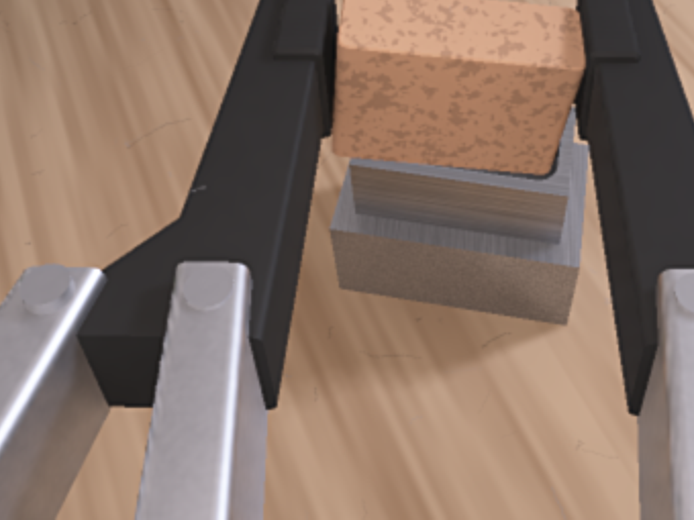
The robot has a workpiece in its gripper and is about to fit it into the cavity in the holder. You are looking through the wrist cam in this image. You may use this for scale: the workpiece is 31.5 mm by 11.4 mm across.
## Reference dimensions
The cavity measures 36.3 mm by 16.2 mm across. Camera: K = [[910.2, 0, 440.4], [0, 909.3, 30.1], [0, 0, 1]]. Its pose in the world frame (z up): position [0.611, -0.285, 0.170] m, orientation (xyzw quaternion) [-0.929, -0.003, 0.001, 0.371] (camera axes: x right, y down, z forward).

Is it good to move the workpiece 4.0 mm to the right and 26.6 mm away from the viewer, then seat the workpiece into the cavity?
Not yet. Swing the workpiece's rear end 7° to the left, pivoting on its bottom. Twist it 9° clockwise, as seen from its rear end. Then make that move, and slide it straight in.
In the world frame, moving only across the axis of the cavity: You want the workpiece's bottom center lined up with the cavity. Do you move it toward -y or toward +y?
+y
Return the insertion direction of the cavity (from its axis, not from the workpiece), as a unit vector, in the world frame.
[0.00, 0.00, -1.00]
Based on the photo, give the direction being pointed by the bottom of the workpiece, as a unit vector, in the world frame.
[-0.12, -0.02, -0.99]
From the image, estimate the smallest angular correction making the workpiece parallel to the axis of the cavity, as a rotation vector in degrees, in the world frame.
[1, -7, 0]
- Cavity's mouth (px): [465, 135]
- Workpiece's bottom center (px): [442, 135]
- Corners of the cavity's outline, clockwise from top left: [383, 90], [563, 115], [556, 183], [365, 155]
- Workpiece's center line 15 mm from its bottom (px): [455, 66]
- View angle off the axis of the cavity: 37°
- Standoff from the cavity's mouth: 35.2 mm
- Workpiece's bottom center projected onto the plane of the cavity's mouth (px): [441, 257]
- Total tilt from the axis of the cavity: 7°
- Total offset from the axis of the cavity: 26.9 mm
